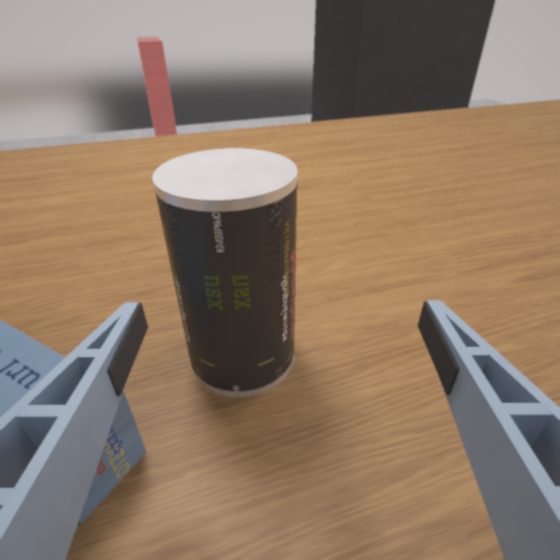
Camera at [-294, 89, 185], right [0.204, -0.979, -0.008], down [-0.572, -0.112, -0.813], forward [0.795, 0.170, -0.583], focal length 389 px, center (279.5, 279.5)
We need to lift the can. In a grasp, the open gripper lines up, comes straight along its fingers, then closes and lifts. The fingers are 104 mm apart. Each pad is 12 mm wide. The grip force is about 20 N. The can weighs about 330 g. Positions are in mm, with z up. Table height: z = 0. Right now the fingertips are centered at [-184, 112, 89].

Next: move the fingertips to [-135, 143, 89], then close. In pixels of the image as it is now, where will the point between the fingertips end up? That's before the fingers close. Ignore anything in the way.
[240, 241]

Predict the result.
It's held firmly, and lifts cleanly.

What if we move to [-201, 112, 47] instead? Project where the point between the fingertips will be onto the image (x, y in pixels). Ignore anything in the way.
[274, 418]

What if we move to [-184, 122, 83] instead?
[257, 323]
